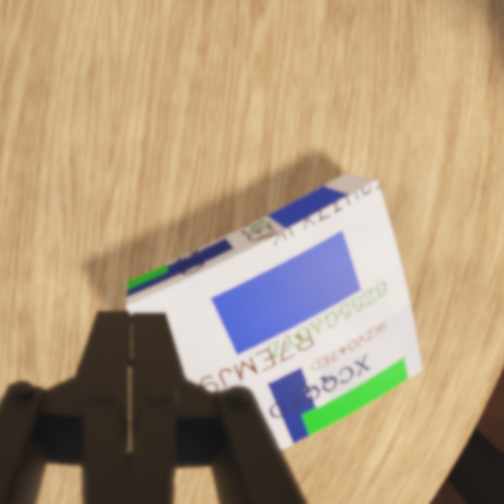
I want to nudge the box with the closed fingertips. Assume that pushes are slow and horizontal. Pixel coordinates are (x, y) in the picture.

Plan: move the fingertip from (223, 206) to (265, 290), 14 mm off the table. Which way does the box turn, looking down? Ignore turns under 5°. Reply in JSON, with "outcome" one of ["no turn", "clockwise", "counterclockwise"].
{"outcome": "no turn"}
